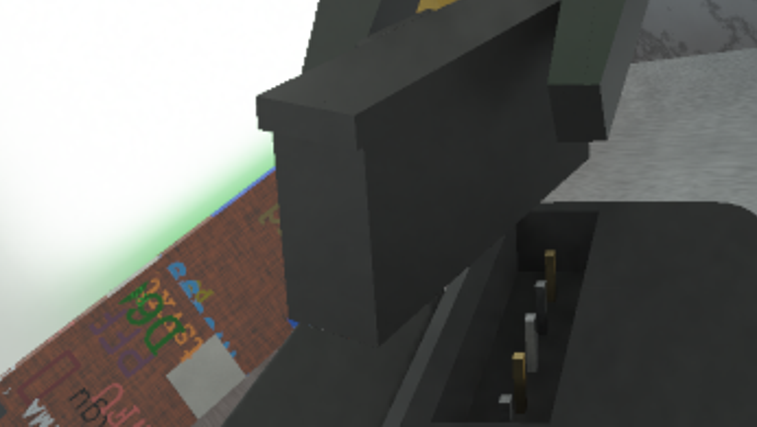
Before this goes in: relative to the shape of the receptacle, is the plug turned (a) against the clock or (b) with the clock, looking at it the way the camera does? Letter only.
b
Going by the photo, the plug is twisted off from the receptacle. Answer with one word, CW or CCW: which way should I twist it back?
CCW
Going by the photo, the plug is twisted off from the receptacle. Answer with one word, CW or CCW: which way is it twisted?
CW
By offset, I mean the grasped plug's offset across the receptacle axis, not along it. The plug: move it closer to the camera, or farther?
Farther
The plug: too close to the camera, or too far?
Too close
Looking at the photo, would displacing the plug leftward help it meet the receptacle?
No
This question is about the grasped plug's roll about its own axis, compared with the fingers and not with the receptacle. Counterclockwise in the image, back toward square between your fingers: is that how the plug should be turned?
Yes
